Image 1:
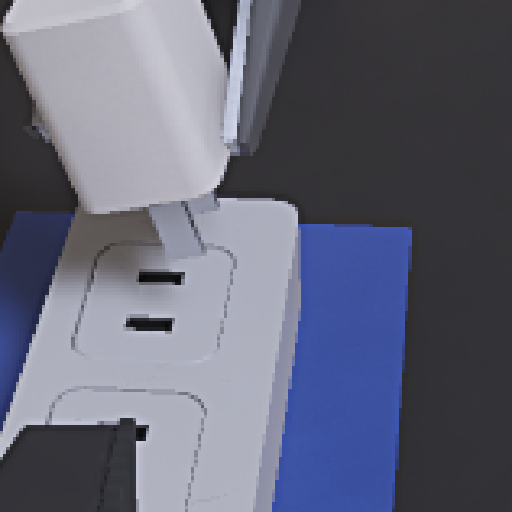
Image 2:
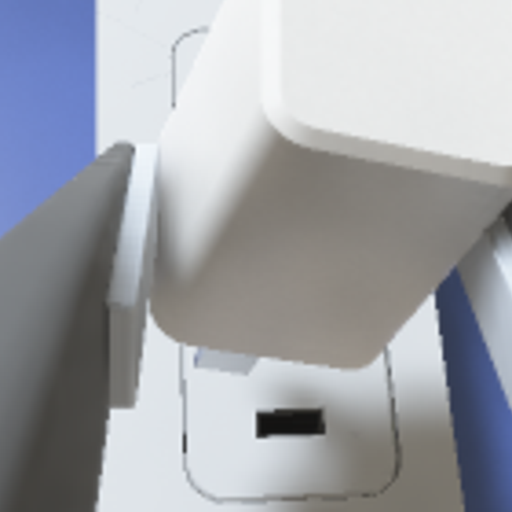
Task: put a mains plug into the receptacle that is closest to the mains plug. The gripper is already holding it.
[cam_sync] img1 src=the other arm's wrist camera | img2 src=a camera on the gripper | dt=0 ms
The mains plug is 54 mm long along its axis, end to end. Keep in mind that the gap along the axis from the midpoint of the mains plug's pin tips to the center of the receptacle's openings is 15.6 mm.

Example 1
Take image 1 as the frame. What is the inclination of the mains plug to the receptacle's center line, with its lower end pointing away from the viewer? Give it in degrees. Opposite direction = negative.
-4

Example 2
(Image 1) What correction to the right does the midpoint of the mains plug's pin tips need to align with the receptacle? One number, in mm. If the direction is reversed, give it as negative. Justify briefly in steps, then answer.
Lower end at [196, 234], receptacle at [155, 300]
Gap along the axis ≈ 15.6 mm
Pushed straight in, it lands at [201, 302]
Its miss has a component of 45.7 px to the right
Scale that way ≈ 5.57 px/mm
Offset = 45.7 / 5.57 = 8.2 mm
So: -8.2

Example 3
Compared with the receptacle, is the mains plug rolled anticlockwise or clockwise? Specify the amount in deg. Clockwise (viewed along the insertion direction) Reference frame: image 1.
Clockwise, 4°

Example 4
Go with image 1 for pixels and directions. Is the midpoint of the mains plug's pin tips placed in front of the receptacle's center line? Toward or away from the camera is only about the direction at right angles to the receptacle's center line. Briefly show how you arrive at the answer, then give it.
Image 1: lower end at [196, 234], receptacle at [155, 300]
Image 2: lower end at [221, 316], receptacle at [286, 375]
Let g be the gap along the axis, d the offset away from image 1's camera, and s the offset to the right in image 1
s ≈ 8.2 mm
In image 1 it looks 10.6 mm out along the axis: 0.76 g + 0.65 d - 0.01 s = 10.6
In image 2 it looks 5.7 mm out along the axis: 0.44 g - 0.83 d - 0.33 s = 5.7
Solving: g = 15.6 mm, d = -1.8 mm
So: Yes

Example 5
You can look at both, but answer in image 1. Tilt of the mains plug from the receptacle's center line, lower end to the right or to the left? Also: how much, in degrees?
Right, 16°

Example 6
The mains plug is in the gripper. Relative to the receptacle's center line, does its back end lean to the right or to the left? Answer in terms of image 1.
Left

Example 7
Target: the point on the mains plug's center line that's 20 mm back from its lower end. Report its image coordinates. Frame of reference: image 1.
[157, 142]

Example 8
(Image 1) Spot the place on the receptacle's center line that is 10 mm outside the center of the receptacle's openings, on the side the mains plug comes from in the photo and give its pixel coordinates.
[151, 256]

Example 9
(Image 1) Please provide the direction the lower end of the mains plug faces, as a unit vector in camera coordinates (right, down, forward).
[0.31, 0.83, 0.46]

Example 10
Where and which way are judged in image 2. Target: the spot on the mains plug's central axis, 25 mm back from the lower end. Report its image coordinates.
[293, 203]

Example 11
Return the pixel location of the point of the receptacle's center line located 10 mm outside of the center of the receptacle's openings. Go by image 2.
[291, 337]

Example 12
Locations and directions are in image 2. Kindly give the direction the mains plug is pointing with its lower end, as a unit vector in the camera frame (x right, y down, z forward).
[-0.33, 0.53, 0.78]

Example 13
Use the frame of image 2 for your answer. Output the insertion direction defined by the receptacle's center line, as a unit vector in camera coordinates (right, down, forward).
[-0.05, 0.55, 0.83]

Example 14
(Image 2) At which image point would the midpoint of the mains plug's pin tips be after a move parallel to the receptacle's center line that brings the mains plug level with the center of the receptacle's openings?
[219, 377]
